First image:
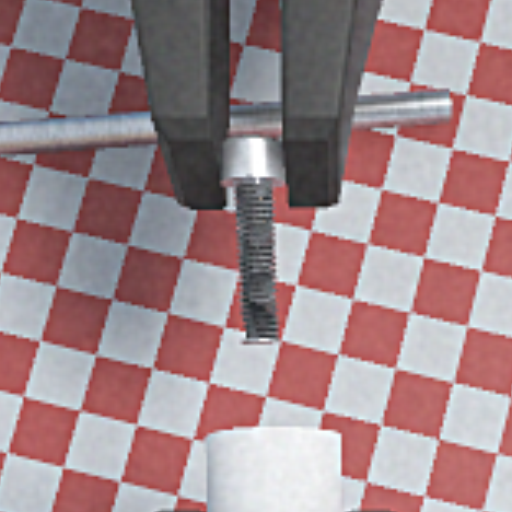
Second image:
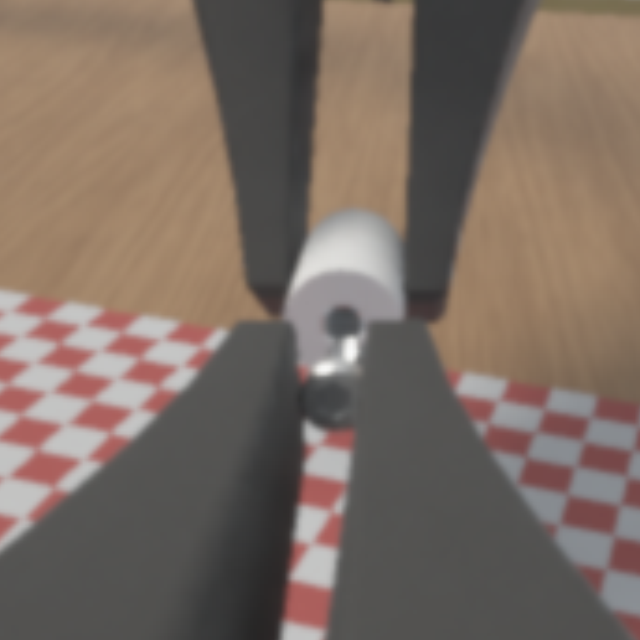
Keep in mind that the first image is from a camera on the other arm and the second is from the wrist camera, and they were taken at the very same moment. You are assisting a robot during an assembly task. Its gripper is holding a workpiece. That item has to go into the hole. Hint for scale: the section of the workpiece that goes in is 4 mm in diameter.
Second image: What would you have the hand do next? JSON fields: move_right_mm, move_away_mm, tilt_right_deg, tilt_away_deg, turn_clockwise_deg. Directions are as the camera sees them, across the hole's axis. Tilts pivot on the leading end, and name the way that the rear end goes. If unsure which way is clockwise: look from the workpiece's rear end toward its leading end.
{"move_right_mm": -1.0, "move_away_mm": 0.4, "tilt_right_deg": 2, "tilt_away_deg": 11, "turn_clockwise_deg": 0}
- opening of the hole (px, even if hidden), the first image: (273, 437)
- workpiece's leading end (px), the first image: (260, 343)
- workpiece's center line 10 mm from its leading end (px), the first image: (255, 237)
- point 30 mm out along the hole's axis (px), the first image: (266, 133)
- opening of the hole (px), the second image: (342, 325)
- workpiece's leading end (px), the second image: (347, 355)
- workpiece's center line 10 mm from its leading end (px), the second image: (340, 378)
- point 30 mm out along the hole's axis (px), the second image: (319, 453)
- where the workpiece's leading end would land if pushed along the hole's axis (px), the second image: (352, 323)
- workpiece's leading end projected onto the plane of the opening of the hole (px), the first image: (262, 437)
